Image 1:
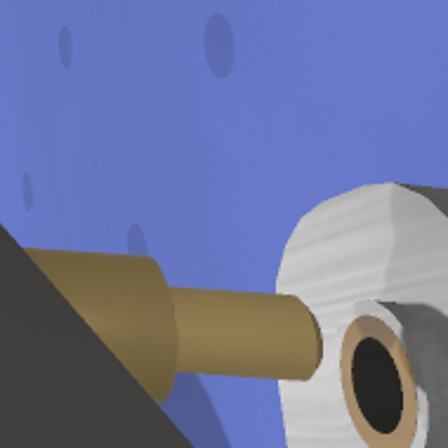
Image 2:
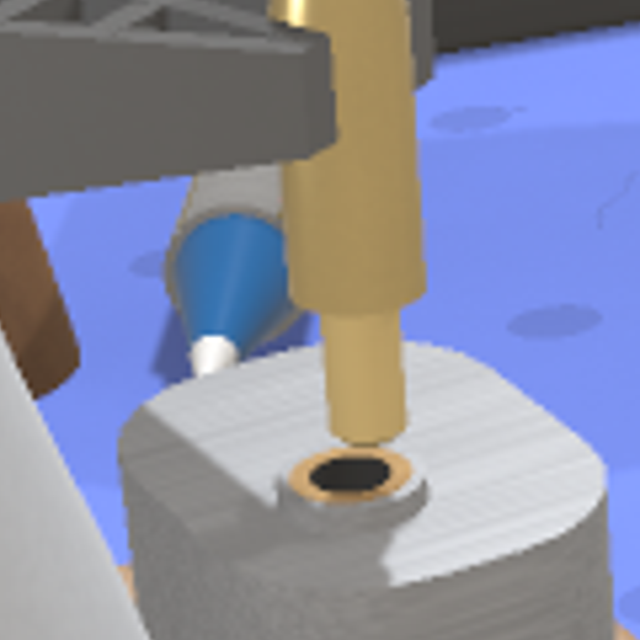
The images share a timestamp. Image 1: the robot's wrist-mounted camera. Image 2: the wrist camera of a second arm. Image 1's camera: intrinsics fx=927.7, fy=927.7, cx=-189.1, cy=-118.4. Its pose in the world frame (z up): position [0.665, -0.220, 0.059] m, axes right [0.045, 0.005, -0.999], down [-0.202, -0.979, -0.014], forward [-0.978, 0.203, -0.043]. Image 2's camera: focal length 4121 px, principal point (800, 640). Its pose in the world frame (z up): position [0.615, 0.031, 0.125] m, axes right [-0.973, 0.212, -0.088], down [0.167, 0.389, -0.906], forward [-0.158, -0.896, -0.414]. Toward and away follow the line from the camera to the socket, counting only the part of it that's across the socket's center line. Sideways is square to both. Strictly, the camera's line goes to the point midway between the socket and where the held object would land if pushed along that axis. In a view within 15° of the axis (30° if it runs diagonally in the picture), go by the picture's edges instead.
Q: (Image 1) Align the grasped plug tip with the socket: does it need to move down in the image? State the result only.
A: yes
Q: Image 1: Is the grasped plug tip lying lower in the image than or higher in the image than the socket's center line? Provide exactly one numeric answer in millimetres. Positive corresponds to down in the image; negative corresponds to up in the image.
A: -2.5
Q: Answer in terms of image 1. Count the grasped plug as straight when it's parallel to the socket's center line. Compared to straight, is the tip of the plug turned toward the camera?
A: Yes
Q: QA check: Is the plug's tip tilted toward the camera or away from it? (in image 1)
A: The tip is tilted 2° toward the camera.
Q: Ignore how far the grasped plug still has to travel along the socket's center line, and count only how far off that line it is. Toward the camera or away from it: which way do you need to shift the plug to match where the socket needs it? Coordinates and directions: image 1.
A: Toward
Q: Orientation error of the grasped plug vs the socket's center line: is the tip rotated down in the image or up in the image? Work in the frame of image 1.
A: up
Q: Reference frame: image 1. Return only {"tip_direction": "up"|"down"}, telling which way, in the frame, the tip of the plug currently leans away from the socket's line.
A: {"tip_direction": "up"}
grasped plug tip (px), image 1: (308, 338)
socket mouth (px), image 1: (376, 384)
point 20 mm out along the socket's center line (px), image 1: (85, 352)
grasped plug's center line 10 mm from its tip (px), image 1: (166, 328)
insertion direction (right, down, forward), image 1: [0.99, 0.11, -0.01]
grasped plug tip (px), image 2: (369, 436)
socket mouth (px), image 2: (350, 475)
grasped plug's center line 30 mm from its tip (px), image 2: (338, 24)
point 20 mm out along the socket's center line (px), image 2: (325, 214)
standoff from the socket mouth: 3.9 mm
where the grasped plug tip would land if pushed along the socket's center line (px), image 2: (373, 486)
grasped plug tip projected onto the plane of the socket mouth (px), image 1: (364, 344)
